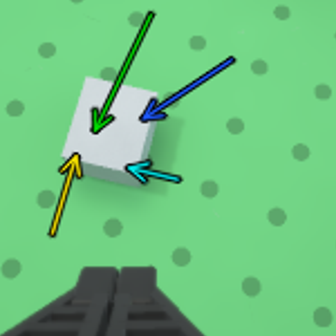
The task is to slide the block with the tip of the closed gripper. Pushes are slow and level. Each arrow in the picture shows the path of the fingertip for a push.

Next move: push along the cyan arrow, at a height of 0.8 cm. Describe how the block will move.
It slides, and turns clockwise by about 25° (seen from above).
